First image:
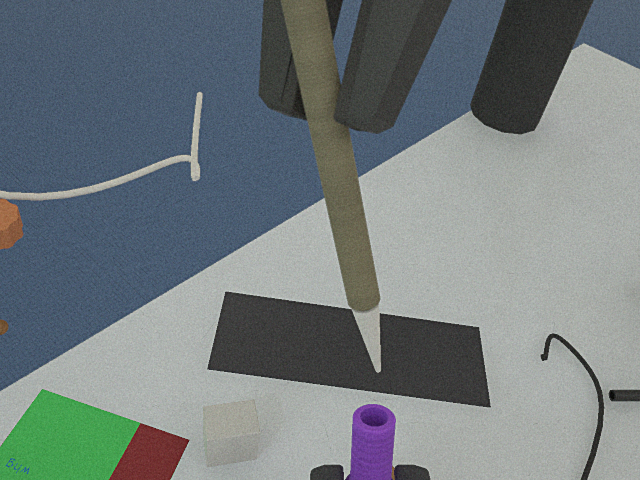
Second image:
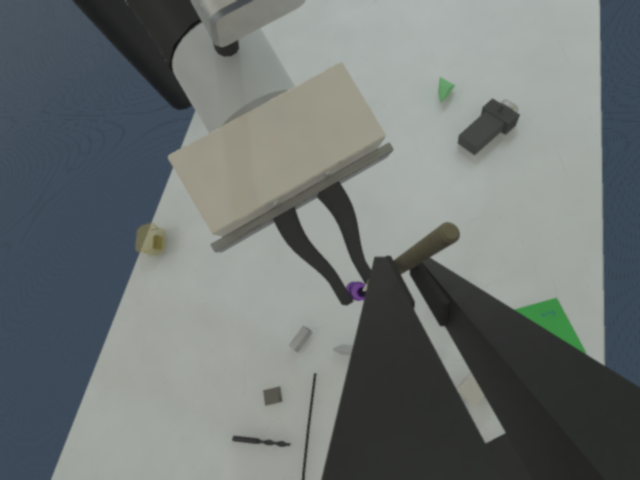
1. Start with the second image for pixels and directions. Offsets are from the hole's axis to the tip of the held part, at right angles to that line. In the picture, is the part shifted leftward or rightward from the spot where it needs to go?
It's shifted leftward.

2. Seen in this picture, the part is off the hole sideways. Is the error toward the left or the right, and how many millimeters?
Toward the left, 1.0 mm

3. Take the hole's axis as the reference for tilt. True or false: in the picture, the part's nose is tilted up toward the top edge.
False

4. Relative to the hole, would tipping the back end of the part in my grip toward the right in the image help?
No

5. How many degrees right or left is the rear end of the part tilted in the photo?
7° right.

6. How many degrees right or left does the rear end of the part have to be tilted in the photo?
7° left.

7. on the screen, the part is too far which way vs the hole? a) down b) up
b

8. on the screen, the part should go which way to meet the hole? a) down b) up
a
